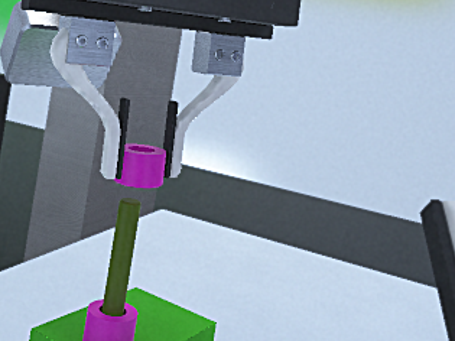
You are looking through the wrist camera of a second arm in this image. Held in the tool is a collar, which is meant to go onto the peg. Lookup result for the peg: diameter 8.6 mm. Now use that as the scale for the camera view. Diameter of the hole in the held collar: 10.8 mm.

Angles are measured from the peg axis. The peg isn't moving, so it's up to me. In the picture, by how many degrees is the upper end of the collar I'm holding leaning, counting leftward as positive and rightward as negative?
3°
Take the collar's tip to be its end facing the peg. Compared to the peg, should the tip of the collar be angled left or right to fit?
Left.
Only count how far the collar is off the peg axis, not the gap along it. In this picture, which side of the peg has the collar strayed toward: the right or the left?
It has strayed toward the right.
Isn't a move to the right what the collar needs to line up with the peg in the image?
No
